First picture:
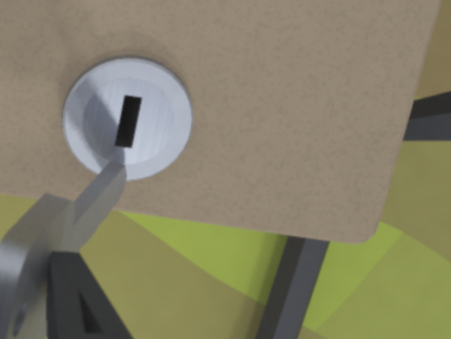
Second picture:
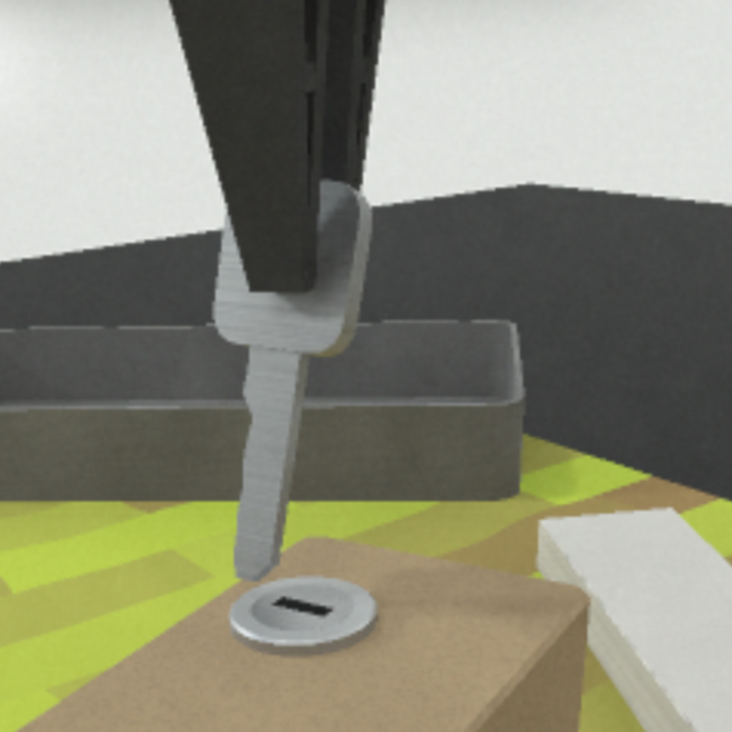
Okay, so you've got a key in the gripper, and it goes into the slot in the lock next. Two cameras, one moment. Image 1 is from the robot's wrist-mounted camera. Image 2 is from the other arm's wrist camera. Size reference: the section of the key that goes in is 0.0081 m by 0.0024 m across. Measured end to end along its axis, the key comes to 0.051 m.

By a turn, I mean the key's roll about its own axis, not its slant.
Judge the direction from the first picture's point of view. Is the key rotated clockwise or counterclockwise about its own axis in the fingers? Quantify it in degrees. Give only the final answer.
Clockwise, 7.4°
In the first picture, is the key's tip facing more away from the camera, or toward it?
Away
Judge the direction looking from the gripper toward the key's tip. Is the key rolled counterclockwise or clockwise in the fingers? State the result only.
Clockwise
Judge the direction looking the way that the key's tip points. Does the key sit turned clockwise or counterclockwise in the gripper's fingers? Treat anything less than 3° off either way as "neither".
Clockwise
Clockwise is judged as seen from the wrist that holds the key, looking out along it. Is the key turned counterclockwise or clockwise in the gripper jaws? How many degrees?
Clockwise, 7.4°
